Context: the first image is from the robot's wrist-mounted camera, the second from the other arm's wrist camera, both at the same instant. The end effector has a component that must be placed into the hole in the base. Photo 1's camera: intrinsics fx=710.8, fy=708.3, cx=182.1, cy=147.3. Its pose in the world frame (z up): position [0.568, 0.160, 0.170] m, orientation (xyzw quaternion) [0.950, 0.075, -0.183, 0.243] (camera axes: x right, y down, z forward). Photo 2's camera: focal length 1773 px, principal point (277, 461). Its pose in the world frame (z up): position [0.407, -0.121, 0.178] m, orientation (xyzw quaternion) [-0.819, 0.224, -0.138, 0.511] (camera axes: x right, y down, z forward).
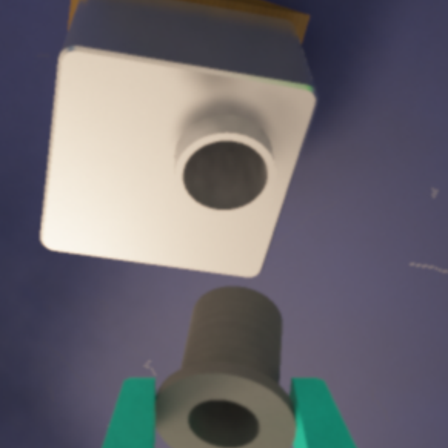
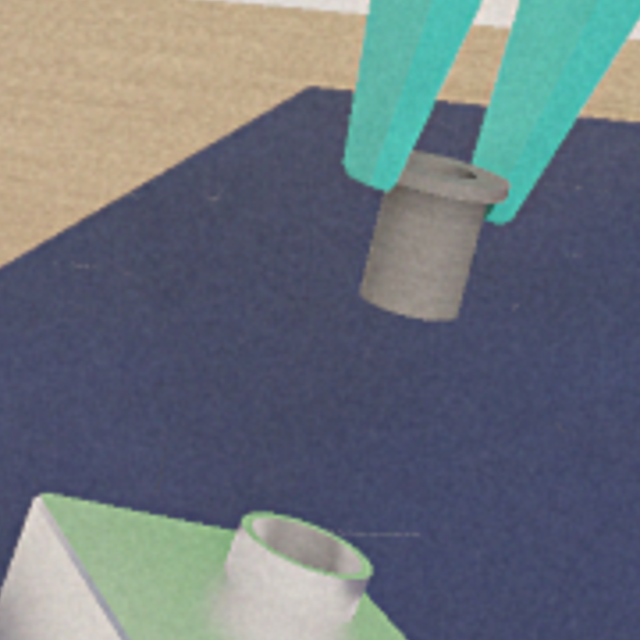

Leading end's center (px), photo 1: (236, 320)
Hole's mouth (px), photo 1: (225, 176)
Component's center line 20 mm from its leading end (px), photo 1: (223, 423)
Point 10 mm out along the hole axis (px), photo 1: (227, 205)
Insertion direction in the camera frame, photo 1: [0.00, -0.54, 0.84]
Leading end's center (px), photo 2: (408, 303)
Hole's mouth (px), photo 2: (307, 545)
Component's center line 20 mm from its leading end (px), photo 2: (442, 169)
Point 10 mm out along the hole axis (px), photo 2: (331, 487)
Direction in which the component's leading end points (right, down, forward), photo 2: [-0.22, 0.91, 0.34]
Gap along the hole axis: 40 mm
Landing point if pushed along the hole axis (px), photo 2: (308, 546)
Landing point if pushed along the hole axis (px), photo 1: (224, 178)
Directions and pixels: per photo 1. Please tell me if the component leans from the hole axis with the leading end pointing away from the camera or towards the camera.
Away
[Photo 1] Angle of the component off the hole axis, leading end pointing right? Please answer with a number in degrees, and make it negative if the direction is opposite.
9
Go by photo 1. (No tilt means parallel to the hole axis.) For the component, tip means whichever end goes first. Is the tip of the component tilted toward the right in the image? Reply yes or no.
yes
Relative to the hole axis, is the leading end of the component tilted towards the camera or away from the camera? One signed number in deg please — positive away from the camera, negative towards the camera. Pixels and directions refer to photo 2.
5
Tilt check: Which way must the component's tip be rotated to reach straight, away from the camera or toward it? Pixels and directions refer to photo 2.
The tip must be rotated 5° toward the camera.
